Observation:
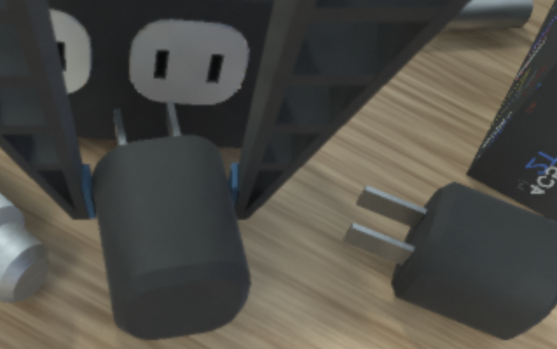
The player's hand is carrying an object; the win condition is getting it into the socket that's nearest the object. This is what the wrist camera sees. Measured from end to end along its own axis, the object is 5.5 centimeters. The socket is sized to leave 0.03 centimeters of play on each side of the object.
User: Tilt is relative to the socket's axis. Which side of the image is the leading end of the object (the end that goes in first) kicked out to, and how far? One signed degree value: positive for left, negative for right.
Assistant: 9.5°
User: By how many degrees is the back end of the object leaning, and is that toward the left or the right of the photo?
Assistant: 9.5°, toward the right.
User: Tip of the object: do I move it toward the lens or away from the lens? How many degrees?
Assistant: Toward the lens, 2.8°
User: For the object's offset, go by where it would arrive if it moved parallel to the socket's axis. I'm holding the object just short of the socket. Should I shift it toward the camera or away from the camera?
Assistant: I should shift it toward the camera.
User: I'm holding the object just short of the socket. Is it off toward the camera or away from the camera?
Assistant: It's off away from the camera.
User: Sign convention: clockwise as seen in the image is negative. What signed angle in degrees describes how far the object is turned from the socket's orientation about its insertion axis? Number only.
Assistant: 5.5
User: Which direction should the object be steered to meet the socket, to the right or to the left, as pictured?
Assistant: It should be steered to the right.
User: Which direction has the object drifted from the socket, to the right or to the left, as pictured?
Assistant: It has drifted to the left.
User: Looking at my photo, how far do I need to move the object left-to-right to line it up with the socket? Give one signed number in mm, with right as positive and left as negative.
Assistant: +10.6 mm
